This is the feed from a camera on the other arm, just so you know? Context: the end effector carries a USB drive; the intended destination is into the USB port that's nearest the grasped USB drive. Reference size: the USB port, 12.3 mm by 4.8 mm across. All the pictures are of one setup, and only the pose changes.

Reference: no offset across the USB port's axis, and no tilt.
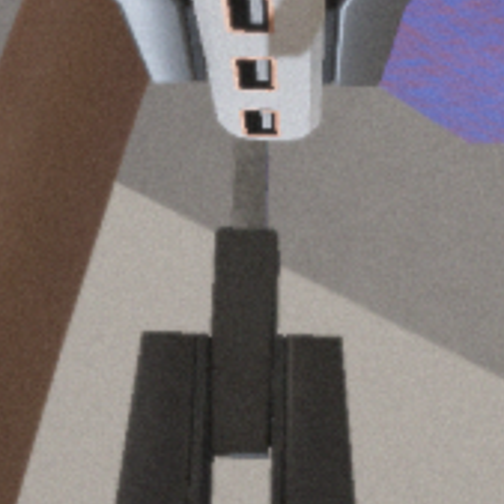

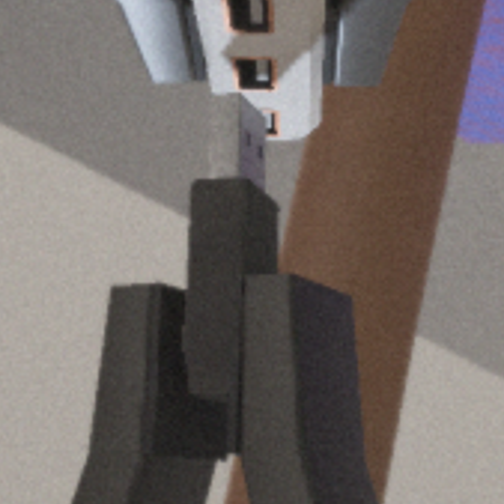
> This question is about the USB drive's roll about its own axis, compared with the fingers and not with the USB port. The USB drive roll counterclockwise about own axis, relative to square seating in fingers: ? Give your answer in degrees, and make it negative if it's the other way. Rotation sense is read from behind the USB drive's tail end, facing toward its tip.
-11
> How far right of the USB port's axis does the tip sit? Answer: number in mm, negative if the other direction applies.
-2.0
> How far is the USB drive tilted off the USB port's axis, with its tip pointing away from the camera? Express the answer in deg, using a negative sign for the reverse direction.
-1
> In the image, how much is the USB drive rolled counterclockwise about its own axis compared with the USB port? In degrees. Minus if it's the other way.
+15
